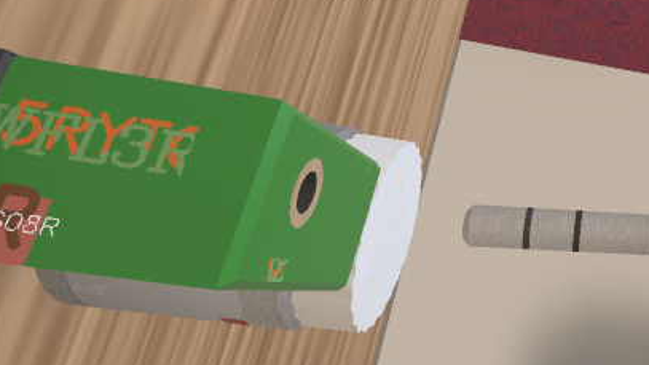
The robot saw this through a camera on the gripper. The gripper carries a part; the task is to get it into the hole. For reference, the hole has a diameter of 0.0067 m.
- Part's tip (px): (465, 225)
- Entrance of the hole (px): (306, 192)
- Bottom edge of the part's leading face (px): (463, 239)
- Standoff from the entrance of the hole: 25.4 mm
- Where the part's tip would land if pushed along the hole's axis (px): (289, 199)
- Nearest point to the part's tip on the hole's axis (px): (473, 217)

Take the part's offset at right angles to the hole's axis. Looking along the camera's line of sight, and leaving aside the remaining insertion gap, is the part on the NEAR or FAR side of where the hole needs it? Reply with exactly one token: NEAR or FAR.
NEAR

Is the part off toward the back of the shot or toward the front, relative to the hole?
Toward the front

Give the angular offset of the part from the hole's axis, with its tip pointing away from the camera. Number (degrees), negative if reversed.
1

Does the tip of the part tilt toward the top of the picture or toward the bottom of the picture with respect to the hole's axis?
Down

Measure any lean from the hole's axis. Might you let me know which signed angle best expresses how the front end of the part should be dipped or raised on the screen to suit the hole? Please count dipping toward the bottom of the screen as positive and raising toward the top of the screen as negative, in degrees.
-5°
